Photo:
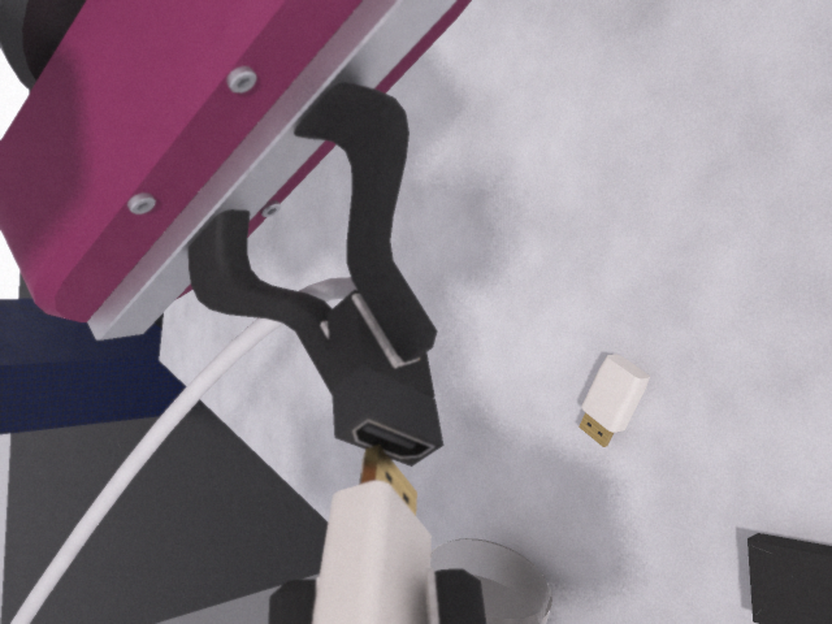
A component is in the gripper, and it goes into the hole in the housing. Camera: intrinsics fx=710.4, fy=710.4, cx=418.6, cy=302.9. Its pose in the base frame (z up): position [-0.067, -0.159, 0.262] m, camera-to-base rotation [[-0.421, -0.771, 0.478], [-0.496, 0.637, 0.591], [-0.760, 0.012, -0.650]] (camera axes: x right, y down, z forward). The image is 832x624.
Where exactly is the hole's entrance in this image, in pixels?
[390, 441]

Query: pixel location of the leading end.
[387, 471]

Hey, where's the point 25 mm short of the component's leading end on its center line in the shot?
[374, 609]

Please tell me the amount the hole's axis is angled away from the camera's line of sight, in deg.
58 deg

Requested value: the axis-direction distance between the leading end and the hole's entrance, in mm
2.7 mm

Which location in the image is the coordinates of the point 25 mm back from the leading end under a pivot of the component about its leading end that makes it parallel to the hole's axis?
[404, 619]

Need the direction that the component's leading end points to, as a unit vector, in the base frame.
[0.84, 0.05, -0.55]

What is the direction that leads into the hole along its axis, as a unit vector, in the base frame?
[0.94, 0.00, -0.35]

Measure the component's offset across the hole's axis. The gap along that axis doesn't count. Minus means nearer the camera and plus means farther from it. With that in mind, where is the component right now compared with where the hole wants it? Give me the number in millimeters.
+4.9 mm

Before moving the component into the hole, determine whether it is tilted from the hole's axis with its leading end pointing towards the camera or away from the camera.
away

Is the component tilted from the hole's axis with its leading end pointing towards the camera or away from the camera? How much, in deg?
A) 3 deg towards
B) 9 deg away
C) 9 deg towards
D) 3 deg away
B

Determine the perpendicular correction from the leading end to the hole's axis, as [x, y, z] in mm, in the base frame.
[0.6, -4.8, 1.5]

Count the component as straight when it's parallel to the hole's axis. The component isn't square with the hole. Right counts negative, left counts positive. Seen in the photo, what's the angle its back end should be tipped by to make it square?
-10°

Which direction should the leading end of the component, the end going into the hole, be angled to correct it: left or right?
left

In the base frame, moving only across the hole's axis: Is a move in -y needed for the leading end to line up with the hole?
yes

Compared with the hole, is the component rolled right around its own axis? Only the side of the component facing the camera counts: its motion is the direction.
yes
